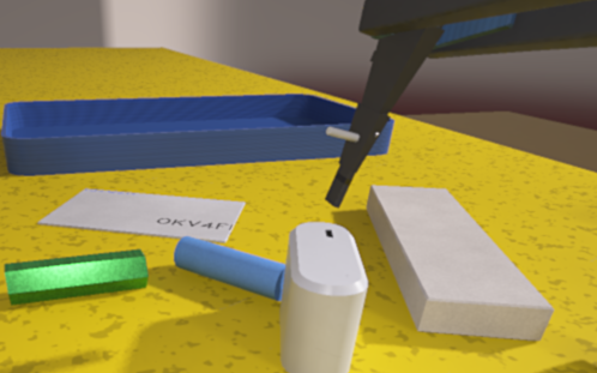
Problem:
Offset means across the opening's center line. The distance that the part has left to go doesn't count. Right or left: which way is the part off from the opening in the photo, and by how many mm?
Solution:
Left, 0.8 mm
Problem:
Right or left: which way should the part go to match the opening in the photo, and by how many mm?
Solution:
Right, 0.8 mm
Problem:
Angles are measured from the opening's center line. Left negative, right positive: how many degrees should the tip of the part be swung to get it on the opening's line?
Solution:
15.6°
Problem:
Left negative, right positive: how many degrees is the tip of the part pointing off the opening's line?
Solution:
-15.6°
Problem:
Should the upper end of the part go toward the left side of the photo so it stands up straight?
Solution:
Yes
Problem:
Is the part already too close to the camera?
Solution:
Yes
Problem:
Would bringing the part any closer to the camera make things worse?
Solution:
Yes
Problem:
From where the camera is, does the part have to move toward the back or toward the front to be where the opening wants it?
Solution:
back
